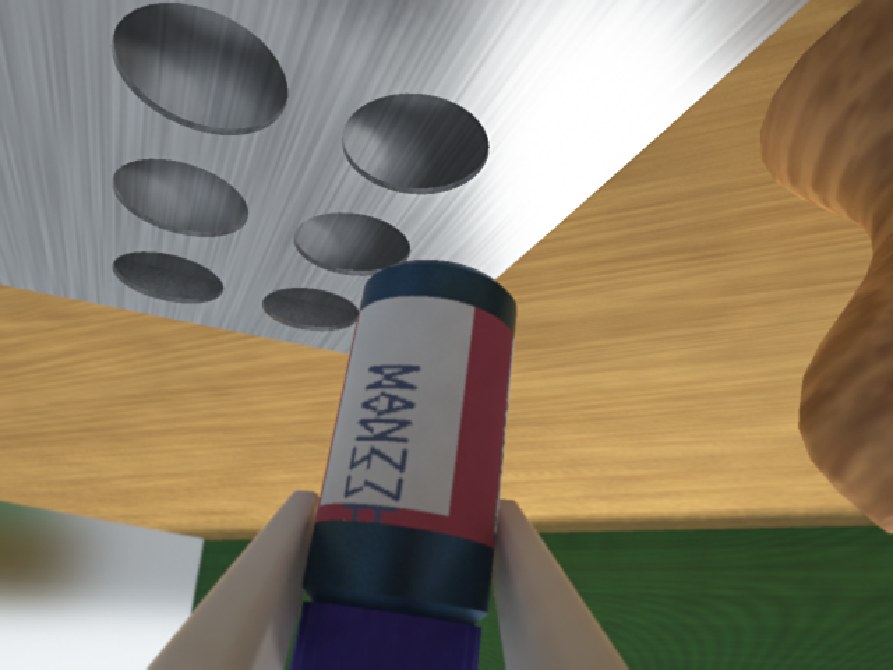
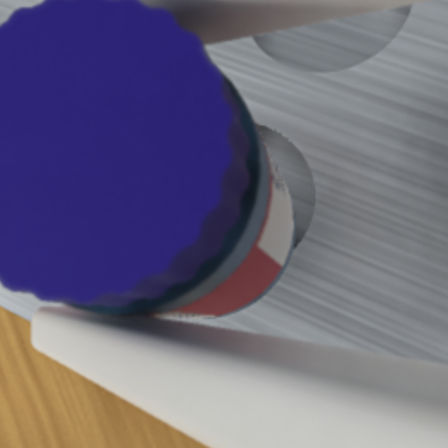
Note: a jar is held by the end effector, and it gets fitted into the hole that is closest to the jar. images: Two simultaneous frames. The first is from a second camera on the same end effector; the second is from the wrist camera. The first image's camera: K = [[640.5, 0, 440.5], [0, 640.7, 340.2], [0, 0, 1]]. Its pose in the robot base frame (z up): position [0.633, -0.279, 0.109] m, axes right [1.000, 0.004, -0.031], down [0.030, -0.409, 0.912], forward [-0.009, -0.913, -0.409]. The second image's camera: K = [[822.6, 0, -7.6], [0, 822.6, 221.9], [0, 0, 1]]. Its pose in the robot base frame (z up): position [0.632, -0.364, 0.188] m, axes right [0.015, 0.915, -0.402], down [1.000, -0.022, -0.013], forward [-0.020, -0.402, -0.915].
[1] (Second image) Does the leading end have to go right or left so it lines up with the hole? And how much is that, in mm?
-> Right, 0.3 mm
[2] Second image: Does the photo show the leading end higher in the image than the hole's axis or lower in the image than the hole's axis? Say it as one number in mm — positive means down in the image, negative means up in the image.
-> +6.5
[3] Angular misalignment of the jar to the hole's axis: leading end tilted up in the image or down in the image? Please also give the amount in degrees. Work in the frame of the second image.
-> Down, 6°
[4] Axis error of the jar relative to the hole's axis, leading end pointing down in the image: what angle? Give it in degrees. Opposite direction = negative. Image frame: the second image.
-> +6
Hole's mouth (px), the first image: (415, 149)
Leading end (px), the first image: (441, 294)
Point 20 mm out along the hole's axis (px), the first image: (411, 228)
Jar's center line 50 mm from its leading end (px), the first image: (399, 571)
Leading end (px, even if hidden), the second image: (201, 228)
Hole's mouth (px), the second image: (232, 197)
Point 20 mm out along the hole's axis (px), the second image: (217, 193)
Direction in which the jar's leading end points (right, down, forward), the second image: [0.40, 0.12, 0.91]
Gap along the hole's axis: 34.5 mm
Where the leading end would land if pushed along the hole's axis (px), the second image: (230, 229)
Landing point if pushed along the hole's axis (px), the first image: (446, 151)
